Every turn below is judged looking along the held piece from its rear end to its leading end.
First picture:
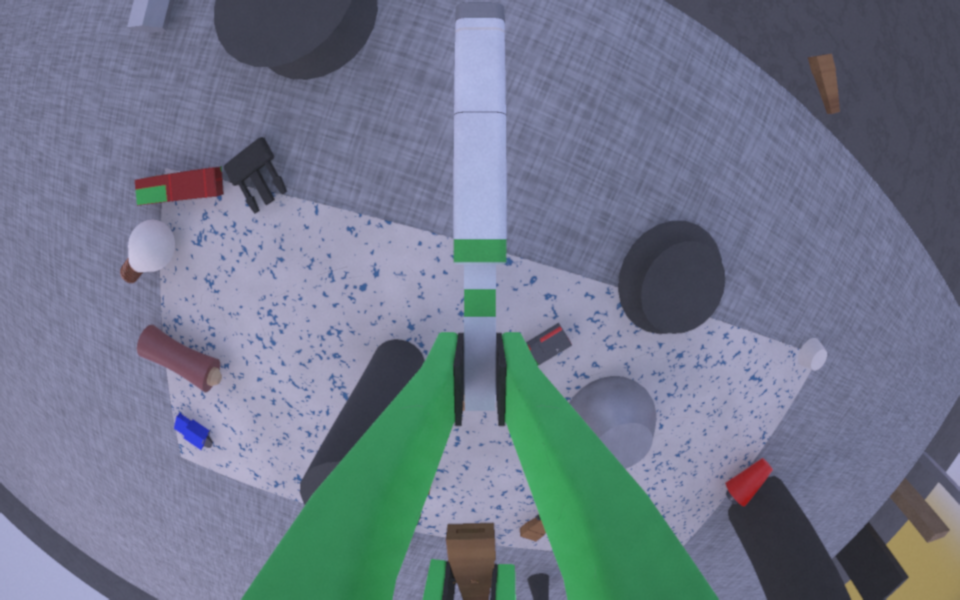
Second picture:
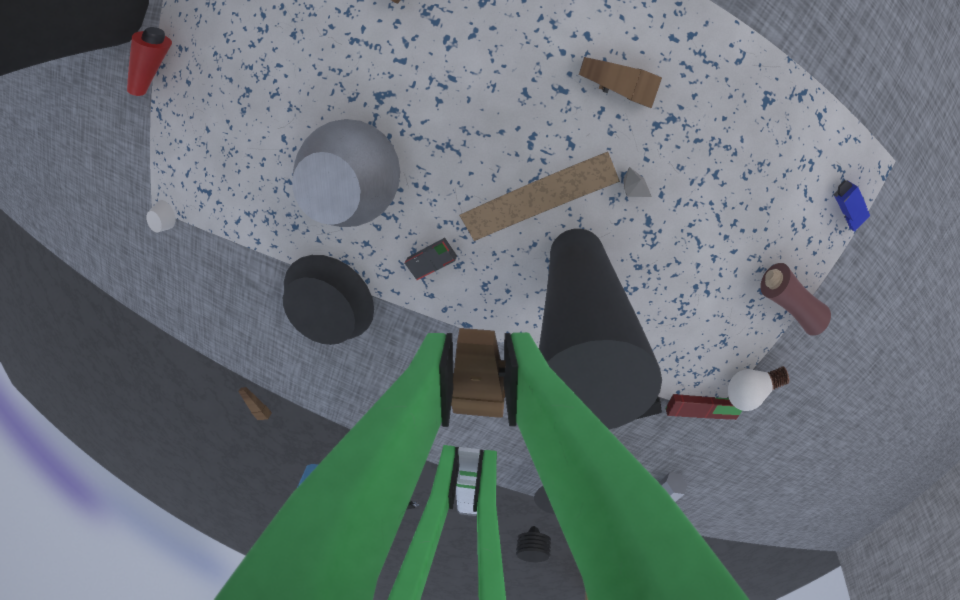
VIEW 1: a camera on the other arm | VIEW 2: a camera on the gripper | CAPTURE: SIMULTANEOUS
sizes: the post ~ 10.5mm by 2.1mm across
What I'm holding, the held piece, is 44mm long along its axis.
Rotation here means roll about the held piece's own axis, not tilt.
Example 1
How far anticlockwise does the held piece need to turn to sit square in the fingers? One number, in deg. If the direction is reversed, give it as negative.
7
